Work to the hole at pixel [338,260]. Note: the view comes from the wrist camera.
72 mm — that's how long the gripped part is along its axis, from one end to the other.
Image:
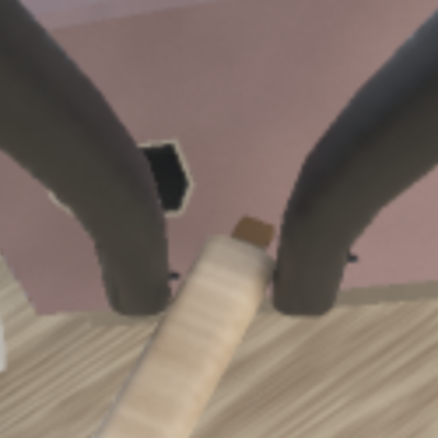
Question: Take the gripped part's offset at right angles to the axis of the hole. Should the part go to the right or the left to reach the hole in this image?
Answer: The right
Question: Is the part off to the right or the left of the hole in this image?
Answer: The left
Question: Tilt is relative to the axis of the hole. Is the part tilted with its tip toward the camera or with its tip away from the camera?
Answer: It's tilted 8° with its tip toward the camera.
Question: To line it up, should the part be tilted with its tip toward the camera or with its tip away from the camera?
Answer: Tilt it 8° with its tip away from the camera.
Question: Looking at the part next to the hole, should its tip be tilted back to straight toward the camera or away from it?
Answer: Its tip should be tilted back away from the camera.
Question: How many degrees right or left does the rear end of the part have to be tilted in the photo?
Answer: 20° right.
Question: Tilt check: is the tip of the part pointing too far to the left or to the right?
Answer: right
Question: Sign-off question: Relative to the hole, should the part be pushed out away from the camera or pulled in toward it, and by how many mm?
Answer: Out away from the camera, 16.3 mm
